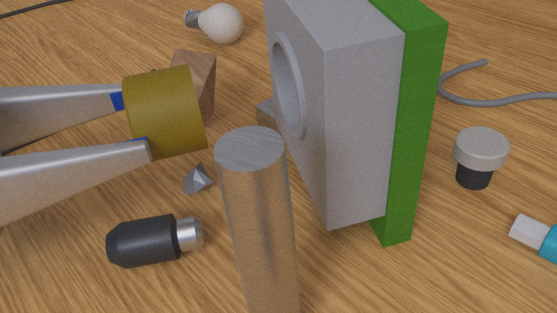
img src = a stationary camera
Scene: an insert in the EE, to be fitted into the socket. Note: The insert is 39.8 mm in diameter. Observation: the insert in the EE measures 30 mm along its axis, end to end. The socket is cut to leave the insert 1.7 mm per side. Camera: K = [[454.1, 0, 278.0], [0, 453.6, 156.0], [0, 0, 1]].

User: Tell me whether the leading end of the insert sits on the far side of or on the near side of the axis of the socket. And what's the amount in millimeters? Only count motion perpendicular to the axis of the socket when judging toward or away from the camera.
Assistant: Hard to tell from this view: probably between 3 mm to the near side and 7 mm to the far side. I'd look again from closer, or from another side.
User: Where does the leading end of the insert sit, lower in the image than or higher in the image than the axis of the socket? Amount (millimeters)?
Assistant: 0 mm
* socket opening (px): [284, 87]
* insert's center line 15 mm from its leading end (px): [166, 113]
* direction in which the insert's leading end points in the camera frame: [0.96, -0.24, 0.15]
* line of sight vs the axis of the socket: 78°
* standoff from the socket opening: 42 mm
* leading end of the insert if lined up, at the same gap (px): [198, 106]
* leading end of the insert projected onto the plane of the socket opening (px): [284, 87]
